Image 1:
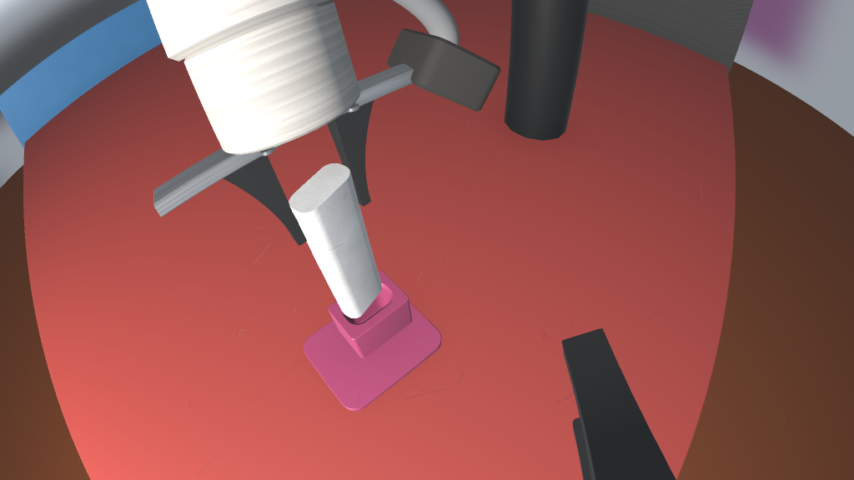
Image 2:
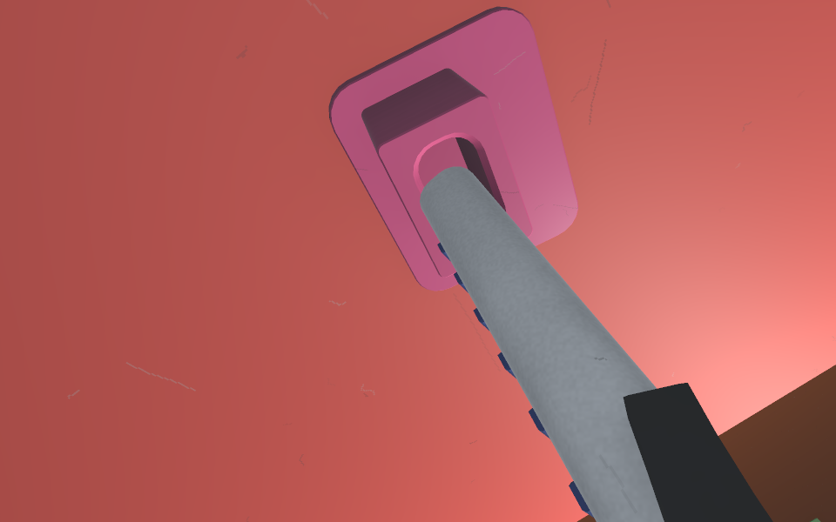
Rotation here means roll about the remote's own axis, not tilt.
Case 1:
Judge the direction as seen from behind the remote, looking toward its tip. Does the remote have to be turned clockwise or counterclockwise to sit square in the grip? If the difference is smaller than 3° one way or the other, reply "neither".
clockwise
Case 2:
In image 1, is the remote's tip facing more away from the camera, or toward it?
away
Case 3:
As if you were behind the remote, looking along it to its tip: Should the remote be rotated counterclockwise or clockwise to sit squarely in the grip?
clockwise
